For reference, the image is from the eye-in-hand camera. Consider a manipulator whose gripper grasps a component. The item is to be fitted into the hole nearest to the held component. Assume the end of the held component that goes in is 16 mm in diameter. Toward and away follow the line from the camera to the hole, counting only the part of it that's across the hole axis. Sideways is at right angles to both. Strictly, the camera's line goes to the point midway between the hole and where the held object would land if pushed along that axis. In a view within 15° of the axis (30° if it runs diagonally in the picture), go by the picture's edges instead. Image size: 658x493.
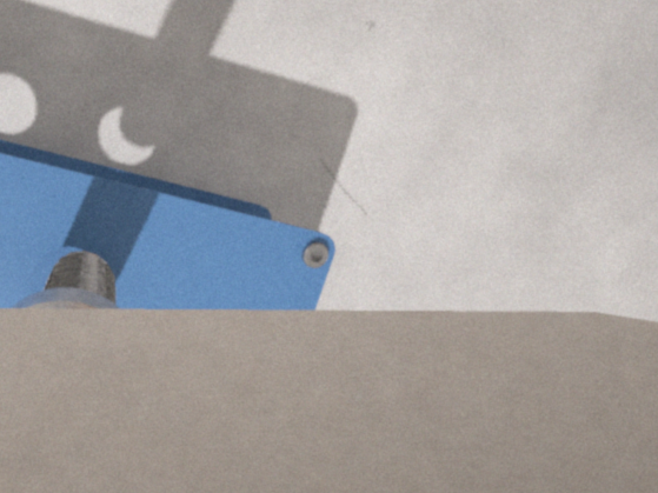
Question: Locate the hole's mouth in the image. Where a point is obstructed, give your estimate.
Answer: (66, 282)
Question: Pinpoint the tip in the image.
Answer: (82, 283)
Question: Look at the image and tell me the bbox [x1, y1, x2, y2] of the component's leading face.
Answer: [51, 253, 112, 313]
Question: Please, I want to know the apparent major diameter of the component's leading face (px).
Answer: 62
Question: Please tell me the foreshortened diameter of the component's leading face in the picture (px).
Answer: 60
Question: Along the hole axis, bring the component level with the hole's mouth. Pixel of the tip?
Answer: (79, 279)
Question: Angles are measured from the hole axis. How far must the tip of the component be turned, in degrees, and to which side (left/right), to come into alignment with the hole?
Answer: 8 degrees, left
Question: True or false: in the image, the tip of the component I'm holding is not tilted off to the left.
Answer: True
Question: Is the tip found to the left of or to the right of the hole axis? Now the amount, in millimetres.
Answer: 3 mm right
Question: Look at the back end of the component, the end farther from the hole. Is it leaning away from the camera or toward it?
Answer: Toward it
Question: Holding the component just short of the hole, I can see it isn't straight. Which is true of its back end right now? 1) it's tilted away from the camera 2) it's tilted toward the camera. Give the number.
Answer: 2
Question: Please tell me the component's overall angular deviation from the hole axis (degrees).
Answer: 10
